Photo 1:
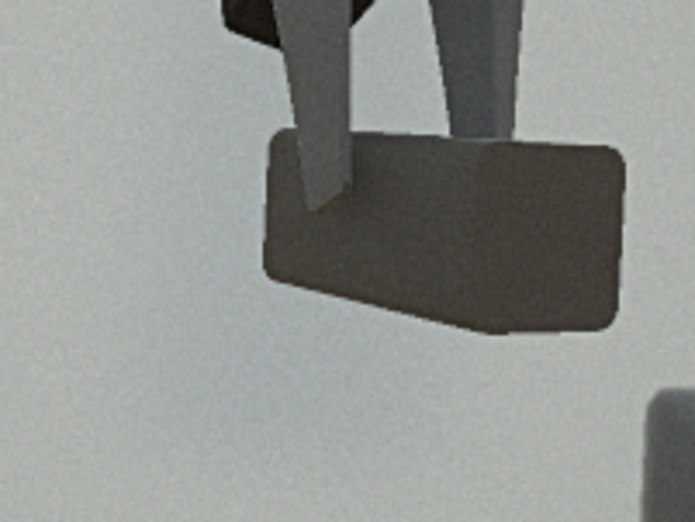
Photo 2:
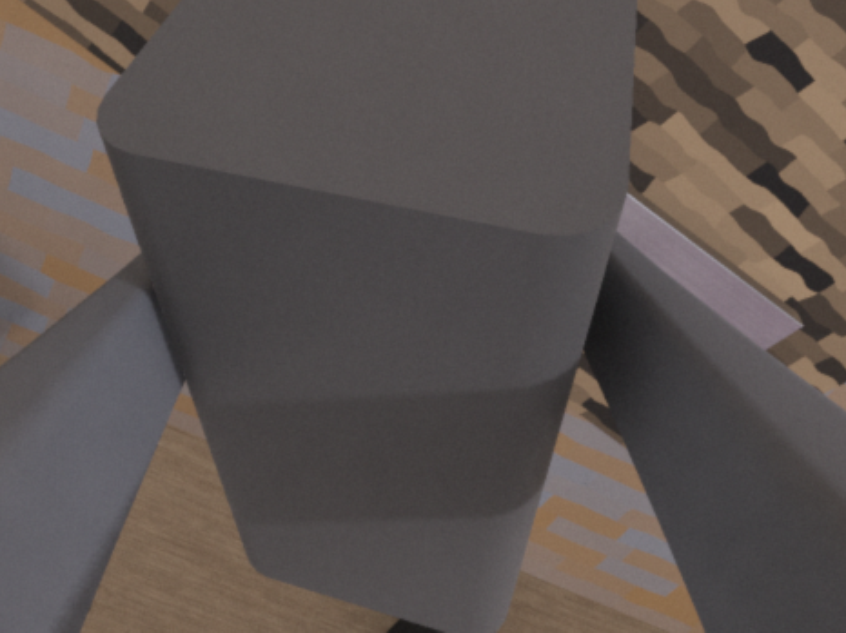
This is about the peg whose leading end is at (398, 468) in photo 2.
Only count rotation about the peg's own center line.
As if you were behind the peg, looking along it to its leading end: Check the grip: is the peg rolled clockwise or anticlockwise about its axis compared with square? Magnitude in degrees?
15 degrees clockwise
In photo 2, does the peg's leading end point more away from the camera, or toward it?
away
